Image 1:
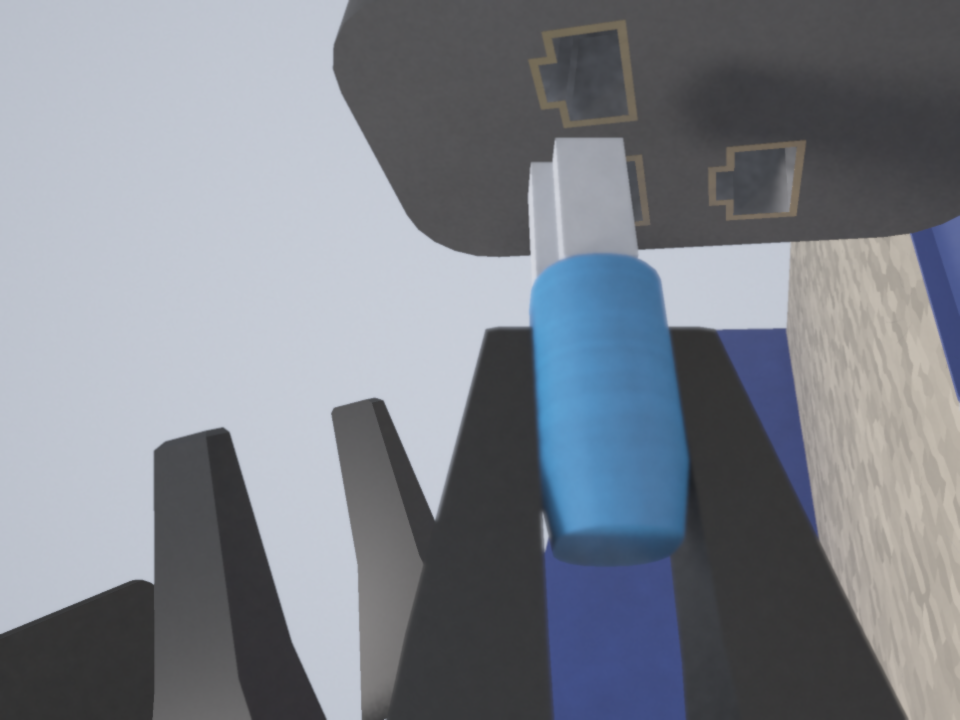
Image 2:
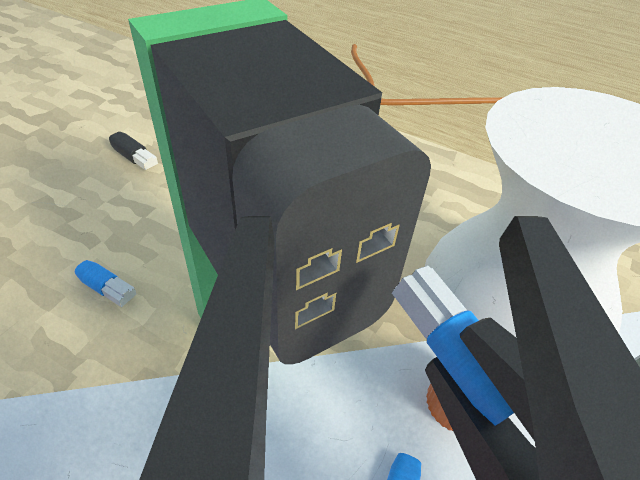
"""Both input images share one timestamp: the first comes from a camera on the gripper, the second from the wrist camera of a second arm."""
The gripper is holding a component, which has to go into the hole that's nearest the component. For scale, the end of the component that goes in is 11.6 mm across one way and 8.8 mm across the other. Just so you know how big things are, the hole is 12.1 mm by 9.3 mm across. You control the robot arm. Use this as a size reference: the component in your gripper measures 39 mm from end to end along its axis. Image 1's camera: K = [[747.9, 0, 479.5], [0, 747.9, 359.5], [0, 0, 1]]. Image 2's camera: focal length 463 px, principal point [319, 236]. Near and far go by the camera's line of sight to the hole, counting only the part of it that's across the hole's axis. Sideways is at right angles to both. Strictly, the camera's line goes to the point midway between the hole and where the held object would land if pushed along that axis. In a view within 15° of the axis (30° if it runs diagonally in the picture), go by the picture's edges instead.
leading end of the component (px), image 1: [581, 178]
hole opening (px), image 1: [592, 78]
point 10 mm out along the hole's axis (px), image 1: [585, 142]
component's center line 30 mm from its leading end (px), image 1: [606, 440]
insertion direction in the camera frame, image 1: [0.14, -0.87, 0.47]
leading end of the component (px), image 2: [411, 279]
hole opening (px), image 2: [377, 243]
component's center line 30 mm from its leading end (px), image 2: [487, 376]
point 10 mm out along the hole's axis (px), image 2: [399, 267]
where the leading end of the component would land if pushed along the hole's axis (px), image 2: [377, 243]
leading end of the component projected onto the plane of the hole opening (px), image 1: [592, 77]

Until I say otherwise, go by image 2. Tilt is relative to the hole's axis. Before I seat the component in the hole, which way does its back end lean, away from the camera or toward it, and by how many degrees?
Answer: Away from the camera, by 7 degrees.

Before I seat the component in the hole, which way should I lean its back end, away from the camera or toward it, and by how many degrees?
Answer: Toward the camera, by 7 degrees.

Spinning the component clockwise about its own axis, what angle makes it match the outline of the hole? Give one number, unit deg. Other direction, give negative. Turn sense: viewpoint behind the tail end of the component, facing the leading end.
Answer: -16

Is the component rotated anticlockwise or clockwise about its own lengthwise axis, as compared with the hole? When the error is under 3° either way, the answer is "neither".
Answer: clockwise

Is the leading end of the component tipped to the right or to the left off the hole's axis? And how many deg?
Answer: right, 5°

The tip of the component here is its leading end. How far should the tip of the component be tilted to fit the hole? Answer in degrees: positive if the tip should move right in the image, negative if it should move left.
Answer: -5°

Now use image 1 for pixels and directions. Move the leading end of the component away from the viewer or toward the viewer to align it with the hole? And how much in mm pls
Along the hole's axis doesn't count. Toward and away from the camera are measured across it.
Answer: 0.0 mm
